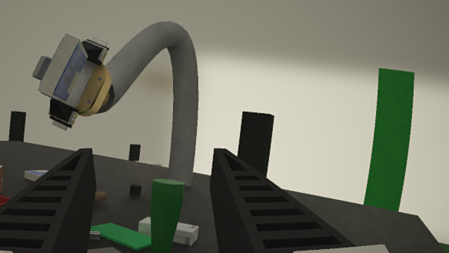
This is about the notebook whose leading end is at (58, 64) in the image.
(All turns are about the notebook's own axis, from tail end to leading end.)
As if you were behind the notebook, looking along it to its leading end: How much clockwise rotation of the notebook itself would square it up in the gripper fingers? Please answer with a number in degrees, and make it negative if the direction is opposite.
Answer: 0

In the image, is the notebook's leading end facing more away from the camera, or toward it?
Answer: Toward
